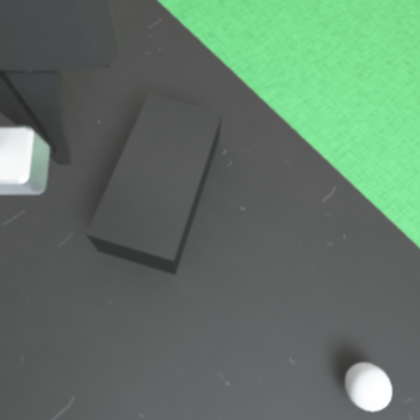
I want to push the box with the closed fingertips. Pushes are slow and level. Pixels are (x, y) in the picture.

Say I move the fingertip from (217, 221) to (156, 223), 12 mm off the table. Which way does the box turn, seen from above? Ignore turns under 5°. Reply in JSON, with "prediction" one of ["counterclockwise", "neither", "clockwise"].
{"prediction": "clockwise"}
